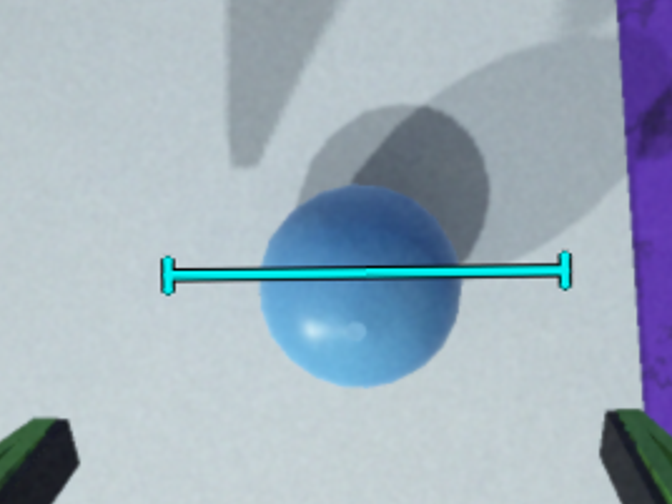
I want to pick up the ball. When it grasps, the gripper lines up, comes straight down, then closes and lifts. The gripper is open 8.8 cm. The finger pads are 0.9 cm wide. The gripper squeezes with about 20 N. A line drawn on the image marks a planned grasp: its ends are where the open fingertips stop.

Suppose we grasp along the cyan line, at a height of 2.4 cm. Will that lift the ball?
Yes
